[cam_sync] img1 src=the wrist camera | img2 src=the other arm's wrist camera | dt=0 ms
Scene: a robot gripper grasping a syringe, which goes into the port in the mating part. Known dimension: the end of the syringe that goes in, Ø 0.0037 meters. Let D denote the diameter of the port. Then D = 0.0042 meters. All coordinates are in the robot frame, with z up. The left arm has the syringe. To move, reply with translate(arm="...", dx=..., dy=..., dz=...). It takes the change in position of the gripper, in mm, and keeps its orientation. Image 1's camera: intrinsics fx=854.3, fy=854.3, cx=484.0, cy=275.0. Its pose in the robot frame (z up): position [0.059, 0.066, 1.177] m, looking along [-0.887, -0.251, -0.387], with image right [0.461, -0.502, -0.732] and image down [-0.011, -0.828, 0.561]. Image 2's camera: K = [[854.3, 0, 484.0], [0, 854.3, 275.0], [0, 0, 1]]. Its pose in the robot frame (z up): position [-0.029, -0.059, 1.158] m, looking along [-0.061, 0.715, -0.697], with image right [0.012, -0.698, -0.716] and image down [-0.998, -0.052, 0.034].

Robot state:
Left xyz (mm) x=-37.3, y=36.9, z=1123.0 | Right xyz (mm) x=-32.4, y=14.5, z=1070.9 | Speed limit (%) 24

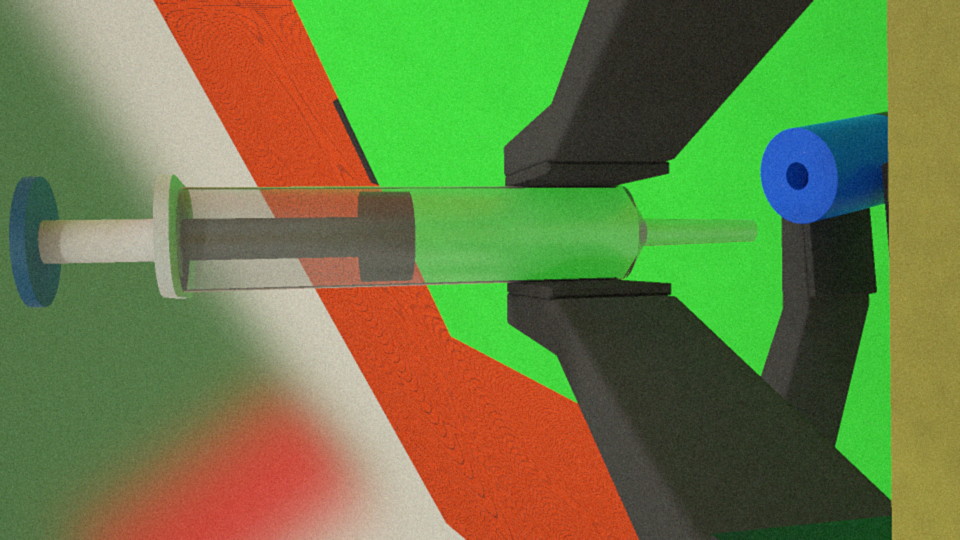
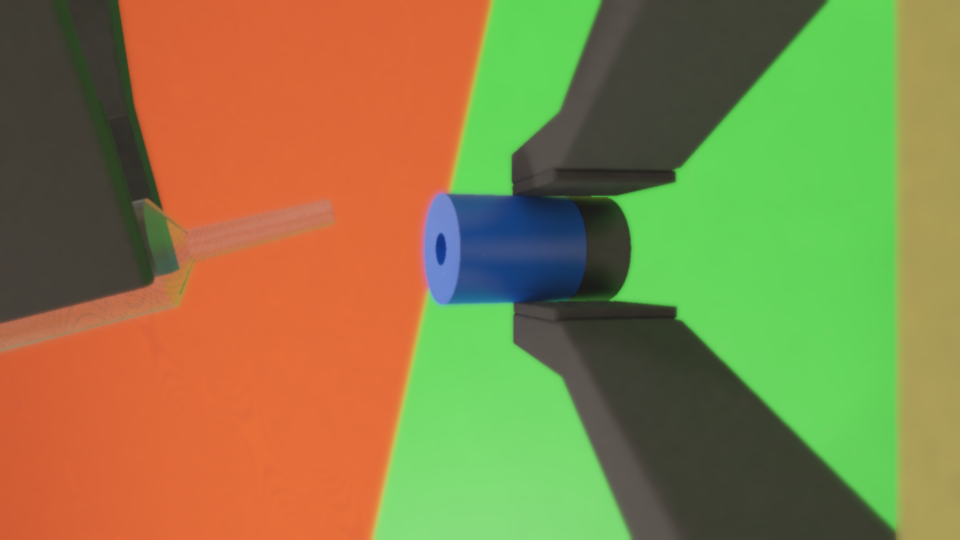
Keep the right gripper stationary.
translate(arm="right", dx=0.0, dy=0.0, dz=0.0)

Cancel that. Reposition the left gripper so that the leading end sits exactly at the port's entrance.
translate(arm="left", dx=-4.5, dy=-0.5, dz=-16.2)
